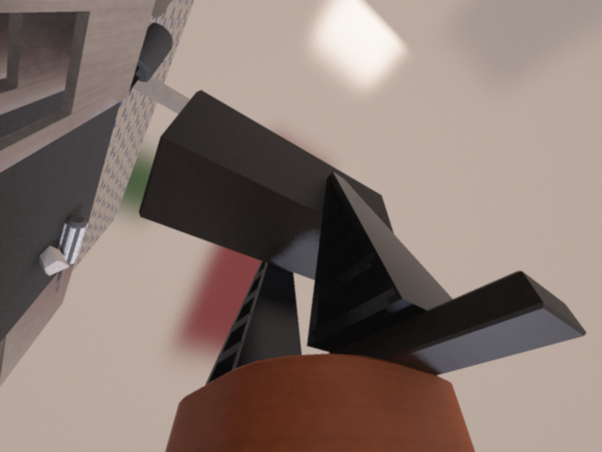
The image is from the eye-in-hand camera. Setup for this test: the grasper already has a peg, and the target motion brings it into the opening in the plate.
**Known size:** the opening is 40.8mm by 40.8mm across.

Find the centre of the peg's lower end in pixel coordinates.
(168, 150)
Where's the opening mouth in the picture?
(41, 79)
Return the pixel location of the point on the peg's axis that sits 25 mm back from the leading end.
(228, 179)
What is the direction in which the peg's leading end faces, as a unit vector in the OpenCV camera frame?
[-0.84, -0.39, -0.39]
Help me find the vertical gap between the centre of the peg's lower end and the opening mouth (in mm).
39
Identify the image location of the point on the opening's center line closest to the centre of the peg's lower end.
(169, 145)
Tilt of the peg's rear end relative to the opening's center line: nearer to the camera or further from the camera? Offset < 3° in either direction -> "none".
none
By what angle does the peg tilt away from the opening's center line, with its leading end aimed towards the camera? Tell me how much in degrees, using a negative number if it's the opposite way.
-1
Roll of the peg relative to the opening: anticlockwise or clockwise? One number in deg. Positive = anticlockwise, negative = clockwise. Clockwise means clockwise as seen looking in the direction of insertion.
8
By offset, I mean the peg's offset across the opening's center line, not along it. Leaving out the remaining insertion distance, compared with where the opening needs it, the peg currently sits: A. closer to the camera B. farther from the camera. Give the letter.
B
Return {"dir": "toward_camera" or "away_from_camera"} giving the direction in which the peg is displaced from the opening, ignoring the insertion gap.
{"dir": "away_from_camera"}
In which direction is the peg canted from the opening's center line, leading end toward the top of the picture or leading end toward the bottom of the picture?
Down
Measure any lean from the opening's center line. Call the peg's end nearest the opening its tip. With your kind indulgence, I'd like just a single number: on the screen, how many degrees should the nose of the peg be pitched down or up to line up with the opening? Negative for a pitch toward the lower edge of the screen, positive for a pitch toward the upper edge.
+2°
